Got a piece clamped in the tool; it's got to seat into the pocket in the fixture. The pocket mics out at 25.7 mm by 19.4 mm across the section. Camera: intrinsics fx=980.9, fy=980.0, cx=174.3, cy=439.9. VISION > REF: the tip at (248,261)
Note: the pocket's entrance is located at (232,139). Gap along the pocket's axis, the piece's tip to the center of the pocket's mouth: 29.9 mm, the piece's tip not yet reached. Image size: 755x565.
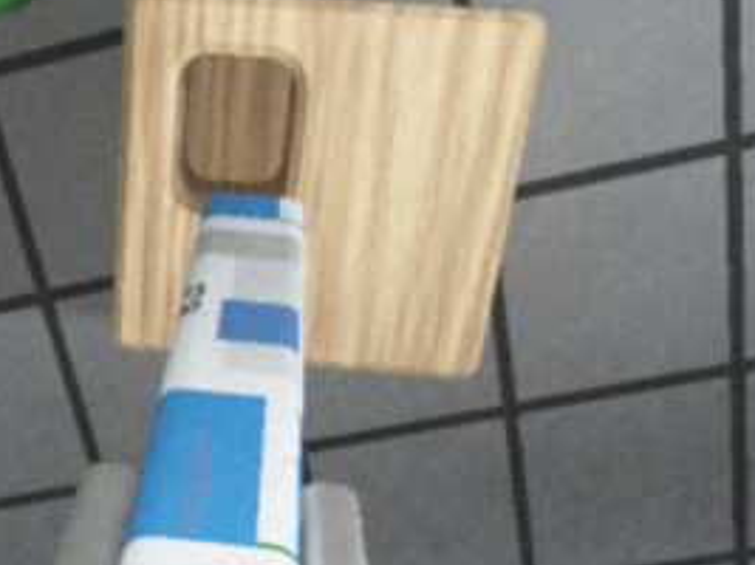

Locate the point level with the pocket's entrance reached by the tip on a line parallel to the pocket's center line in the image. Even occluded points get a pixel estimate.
(251,217)

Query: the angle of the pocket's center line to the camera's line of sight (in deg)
8

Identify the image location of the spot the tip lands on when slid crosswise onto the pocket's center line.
(225,170)

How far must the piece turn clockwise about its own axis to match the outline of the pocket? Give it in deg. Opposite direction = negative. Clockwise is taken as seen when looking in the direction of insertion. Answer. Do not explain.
0

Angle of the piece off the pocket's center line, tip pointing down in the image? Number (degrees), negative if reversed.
-11

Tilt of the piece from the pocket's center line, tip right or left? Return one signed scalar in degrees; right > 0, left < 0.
2

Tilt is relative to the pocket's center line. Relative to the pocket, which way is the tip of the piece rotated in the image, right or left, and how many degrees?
Right, 2 degrees

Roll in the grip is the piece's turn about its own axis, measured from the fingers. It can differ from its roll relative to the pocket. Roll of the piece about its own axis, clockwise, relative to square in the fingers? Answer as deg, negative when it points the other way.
0

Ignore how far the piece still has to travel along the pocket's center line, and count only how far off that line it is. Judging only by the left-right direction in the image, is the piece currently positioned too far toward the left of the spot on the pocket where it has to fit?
No

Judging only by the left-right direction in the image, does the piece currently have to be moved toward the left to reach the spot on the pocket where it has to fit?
Yes

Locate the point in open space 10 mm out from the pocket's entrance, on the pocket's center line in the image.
(230,148)

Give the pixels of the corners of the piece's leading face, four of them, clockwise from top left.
(210,195), (299,203), (284,323), (202,315)

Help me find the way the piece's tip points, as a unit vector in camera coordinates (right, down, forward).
[0.11, -0.58, 0.81]

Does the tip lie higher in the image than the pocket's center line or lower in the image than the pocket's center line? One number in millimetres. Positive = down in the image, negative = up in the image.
12.5

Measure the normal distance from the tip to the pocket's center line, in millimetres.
12.9

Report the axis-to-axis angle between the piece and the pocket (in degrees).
11
